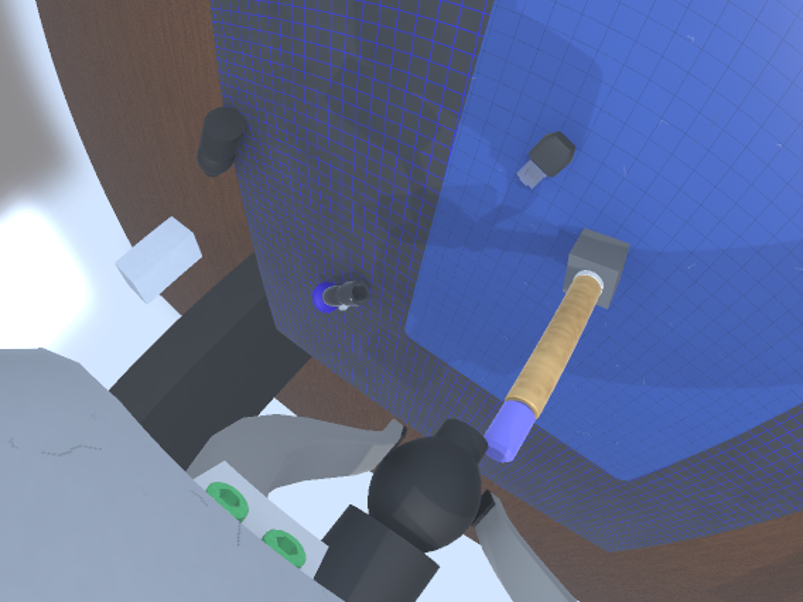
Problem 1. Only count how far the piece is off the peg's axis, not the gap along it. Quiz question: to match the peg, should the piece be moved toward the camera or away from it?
Away from it
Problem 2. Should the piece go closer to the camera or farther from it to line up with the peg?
Farther
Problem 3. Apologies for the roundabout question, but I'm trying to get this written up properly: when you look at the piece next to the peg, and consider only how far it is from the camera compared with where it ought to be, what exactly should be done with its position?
Move it farther from the camera
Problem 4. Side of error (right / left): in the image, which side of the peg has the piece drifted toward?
Left
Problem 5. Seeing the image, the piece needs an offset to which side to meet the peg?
The right
